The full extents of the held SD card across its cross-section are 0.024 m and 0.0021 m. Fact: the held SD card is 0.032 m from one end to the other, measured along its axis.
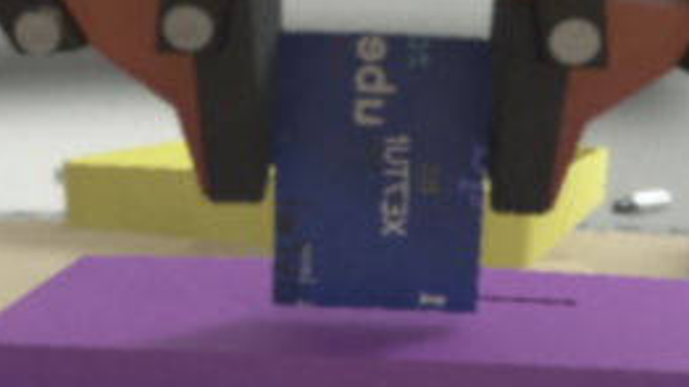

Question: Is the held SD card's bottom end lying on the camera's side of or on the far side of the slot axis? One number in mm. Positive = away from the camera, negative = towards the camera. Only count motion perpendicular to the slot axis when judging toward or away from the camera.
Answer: -13

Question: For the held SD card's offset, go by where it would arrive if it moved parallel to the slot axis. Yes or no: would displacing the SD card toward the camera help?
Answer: No

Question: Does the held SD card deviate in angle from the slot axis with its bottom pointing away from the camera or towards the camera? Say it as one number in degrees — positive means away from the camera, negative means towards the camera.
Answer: 0

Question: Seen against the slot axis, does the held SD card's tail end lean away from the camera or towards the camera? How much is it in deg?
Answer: 0°
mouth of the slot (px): (485, 298)
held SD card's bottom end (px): (374, 307)
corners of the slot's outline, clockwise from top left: (392, 291), (574, 300), (577, 305), (392, 296)
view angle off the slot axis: 76°
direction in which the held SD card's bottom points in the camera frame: [-0.04, 0.94, 0.33]
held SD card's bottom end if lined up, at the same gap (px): (485, 288)
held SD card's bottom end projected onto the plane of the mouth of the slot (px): (374, 319)
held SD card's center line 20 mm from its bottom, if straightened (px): (381, 137)
